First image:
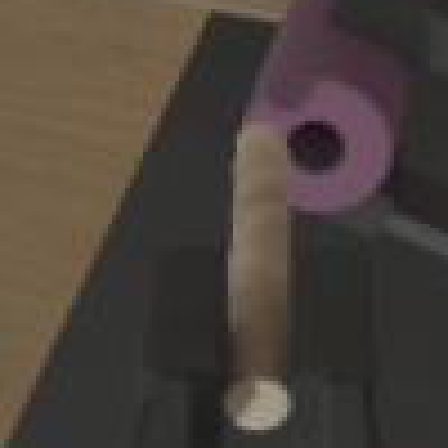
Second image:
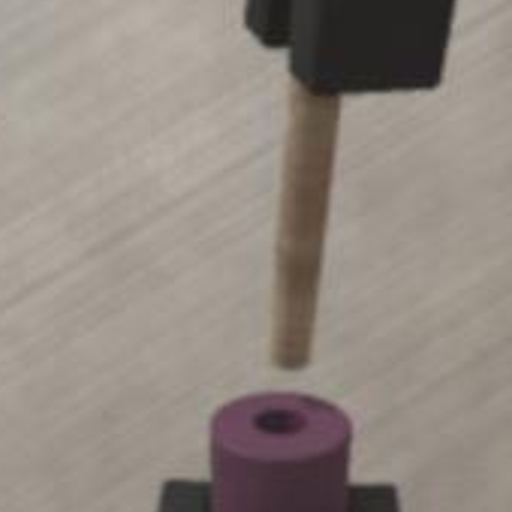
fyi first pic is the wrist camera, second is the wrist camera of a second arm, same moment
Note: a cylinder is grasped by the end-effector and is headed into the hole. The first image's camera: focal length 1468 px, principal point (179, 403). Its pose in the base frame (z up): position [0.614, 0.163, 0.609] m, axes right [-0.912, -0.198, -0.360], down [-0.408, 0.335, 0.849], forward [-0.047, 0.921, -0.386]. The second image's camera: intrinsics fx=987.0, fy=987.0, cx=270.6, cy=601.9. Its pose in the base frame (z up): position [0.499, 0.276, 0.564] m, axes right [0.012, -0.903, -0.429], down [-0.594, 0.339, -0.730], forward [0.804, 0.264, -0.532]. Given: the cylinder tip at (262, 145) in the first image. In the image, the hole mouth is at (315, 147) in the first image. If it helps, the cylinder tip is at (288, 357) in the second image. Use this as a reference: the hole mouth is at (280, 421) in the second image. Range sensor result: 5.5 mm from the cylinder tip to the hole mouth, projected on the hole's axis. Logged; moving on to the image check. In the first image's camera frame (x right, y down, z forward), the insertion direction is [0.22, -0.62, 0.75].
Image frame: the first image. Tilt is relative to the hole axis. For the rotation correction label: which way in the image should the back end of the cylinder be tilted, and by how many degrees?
Left, 9.0°
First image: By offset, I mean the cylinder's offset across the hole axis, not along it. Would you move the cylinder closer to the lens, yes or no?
No
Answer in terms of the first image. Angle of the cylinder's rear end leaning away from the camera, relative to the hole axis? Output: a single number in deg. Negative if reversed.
-2.6
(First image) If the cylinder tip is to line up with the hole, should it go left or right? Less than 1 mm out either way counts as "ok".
right
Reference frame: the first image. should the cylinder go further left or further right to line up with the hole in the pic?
further right
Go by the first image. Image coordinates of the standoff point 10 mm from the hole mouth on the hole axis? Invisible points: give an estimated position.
(301, 194)
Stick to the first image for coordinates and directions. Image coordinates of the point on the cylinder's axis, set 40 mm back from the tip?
(257, 379)
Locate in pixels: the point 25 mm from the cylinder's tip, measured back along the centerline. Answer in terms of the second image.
(310, 139)
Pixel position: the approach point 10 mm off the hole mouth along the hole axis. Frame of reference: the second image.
(282, 340)
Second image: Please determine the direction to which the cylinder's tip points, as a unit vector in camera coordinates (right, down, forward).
[-0.07, 0.69, 0.72]
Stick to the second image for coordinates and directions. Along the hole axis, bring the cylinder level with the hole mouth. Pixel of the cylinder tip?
(287, 400)
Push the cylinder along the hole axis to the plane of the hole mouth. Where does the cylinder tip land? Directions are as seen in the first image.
(271, 120)
